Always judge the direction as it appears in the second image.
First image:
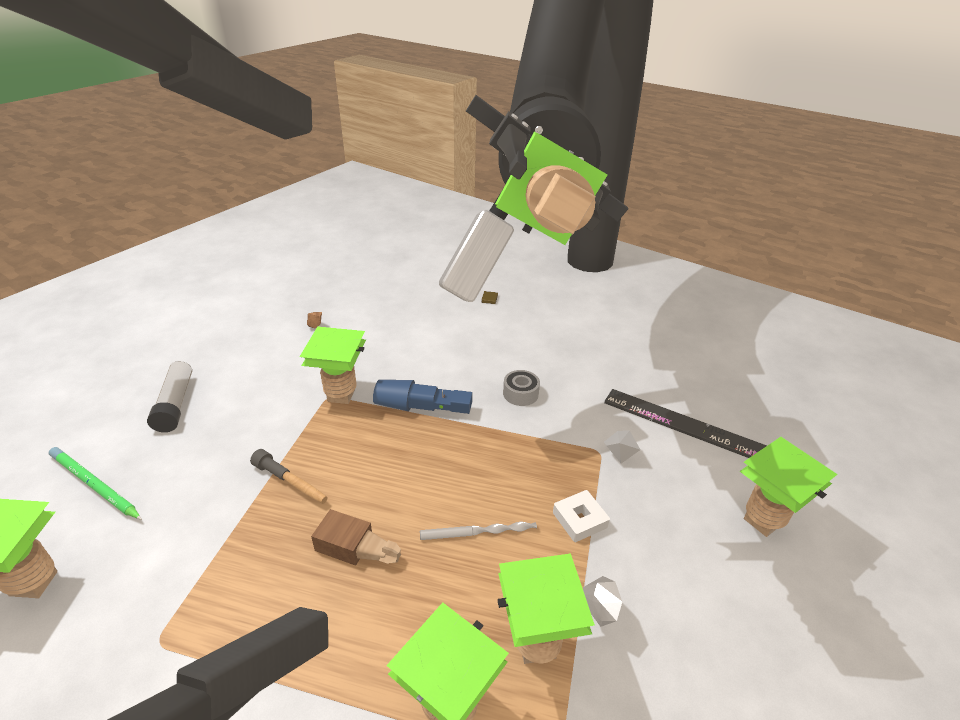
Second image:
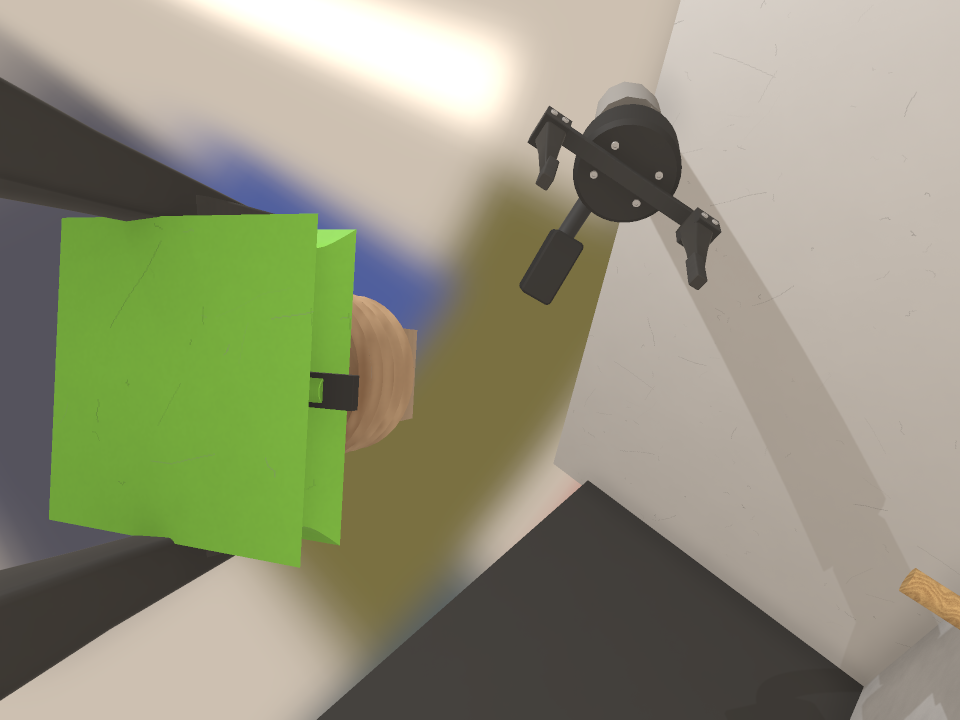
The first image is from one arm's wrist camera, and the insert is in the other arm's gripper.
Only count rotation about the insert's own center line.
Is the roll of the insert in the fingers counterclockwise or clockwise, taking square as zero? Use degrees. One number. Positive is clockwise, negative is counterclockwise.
5
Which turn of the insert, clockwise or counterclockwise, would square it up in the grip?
Counterclockwise
